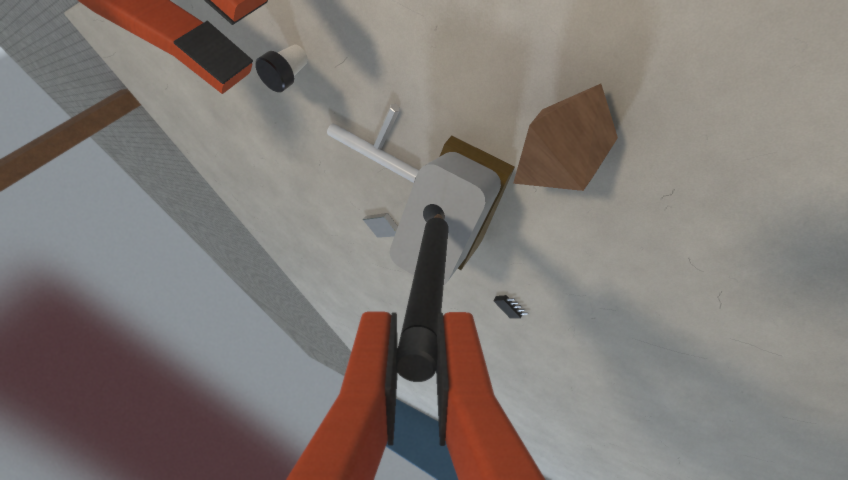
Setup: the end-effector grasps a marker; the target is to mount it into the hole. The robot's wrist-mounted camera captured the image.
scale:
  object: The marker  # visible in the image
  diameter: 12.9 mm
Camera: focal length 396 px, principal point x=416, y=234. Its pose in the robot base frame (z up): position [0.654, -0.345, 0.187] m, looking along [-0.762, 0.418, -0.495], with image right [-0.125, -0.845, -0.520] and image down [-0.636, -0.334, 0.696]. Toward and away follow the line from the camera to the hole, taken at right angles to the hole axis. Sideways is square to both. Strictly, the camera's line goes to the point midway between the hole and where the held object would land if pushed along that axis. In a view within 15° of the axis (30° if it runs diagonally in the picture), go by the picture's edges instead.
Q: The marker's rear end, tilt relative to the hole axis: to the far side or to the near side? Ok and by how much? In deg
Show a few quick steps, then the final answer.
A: Leading end at x=438, y=213
50 mm back along its center line: x=433, y=251
If it were straight, that would be at x=400, y=247
The difference has a component of 18.1 px to the near side
At about 1.67 px/mm, that's 18.1 / 1.67 = 10.8 mm
Its rear end leans asin(10.8 / 50) = 12° that way, so its leading end points to the far side
Answer: 12° to the near side
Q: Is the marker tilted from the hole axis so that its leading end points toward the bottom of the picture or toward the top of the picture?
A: up
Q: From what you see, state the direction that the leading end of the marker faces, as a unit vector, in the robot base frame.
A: [-0.44, 0.42, -0.79]
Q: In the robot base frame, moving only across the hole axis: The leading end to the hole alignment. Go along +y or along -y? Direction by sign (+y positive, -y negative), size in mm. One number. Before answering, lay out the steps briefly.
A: Move toward the bottom of the picture ≈ -1.3 mm, along [-0.56, -0.81, 0.18]
Move to the far side ≈ 3.7 mm, along [-0.69, 0.58, 0.42]
y: -1.3 × -0.81 + 3.7 × 0.58 = 3.2 mm
Answer: 3.2
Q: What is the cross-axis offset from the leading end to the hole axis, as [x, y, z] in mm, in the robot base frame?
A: [-1.8, 3.2, 1.3]
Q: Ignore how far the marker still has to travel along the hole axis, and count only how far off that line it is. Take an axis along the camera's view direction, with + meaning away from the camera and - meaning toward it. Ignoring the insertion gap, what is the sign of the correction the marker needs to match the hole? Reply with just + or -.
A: +
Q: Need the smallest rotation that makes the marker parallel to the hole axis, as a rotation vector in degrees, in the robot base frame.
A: [-17, -2, 8]
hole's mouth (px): x=433, y=215
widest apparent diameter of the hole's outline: 24 px
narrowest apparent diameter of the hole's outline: 20 px
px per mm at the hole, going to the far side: 1.4
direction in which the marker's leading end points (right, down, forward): [0.11, -0.41, 0.90]
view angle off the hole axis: 30°
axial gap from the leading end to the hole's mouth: 0.4 mm
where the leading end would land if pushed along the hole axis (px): x=439, y=213
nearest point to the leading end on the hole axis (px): x=433, y=215
